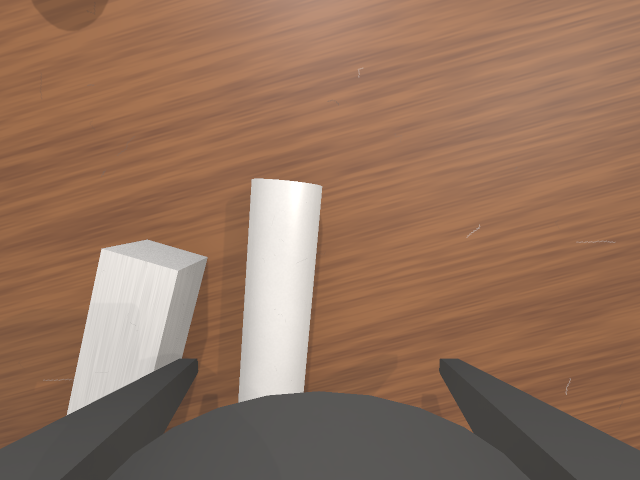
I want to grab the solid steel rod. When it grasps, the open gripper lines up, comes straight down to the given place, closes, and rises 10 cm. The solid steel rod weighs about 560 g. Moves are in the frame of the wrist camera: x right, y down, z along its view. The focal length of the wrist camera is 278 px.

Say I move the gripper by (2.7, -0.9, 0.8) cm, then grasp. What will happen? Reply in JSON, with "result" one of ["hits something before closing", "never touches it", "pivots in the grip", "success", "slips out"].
{"result": "hits something before closing"}

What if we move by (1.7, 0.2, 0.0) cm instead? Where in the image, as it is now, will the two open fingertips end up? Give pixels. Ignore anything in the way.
(241, 371) and (483, 370)

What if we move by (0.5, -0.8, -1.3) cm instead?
(195, 358) and (469, 358)
